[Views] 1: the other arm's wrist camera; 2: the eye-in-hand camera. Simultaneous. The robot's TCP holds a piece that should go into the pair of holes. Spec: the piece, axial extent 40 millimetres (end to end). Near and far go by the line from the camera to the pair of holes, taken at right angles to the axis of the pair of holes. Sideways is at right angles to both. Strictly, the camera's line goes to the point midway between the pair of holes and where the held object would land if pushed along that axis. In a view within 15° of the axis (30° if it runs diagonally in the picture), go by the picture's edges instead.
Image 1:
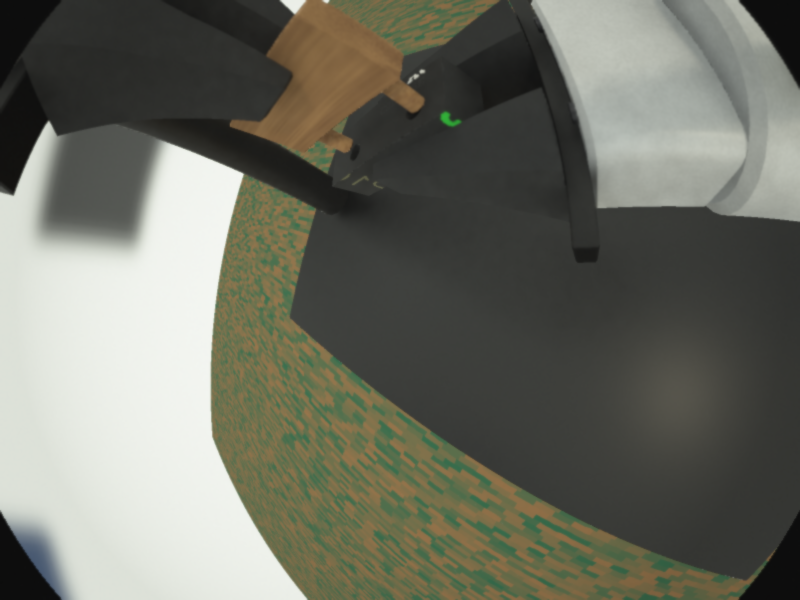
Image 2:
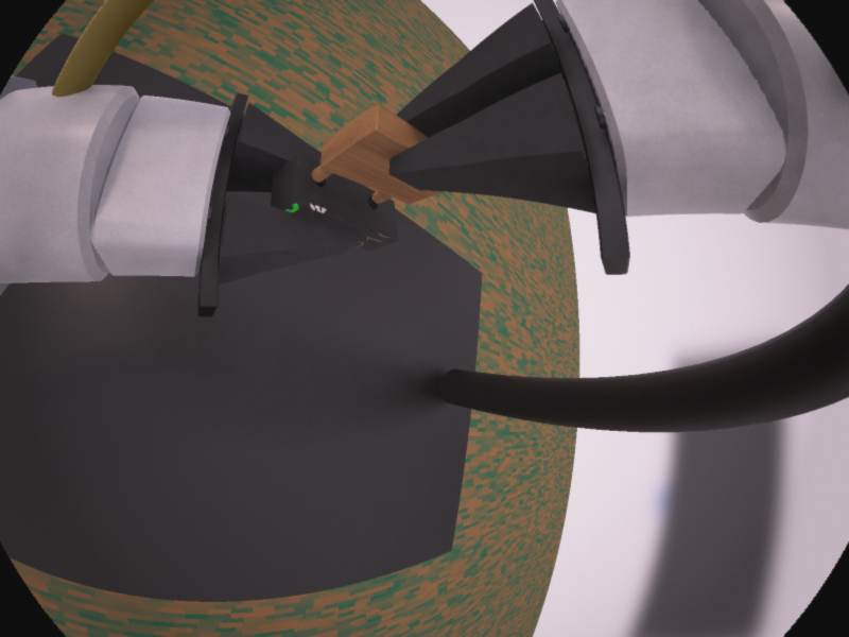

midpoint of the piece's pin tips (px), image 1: [379, 127]
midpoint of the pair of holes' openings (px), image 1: [380, 132]
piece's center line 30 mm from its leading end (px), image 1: [292, 82]
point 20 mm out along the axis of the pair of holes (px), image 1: [322, 111]
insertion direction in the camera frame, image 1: [0.78, 0.03, 0.63]
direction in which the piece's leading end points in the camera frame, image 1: [0.70, 0.11, 0.70]
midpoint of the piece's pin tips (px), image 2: [348, 187]
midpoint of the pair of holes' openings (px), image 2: [349, 191]
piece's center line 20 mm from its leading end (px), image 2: [382, 168]
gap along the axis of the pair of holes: 2 mm
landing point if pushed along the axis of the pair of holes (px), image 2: [345, 189]
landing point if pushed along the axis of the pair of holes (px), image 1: [384, 129]
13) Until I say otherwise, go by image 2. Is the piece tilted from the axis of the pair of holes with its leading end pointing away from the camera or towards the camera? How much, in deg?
away, 8 degrees
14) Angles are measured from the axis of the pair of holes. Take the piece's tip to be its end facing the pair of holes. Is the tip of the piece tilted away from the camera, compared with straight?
Yes
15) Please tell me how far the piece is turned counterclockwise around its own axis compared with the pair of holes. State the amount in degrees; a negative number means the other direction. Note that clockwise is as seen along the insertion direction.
0
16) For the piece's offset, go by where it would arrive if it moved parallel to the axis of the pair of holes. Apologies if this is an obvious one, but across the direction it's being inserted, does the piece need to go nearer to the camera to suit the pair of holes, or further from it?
further
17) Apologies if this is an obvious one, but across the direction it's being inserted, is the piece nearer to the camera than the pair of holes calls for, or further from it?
nearer
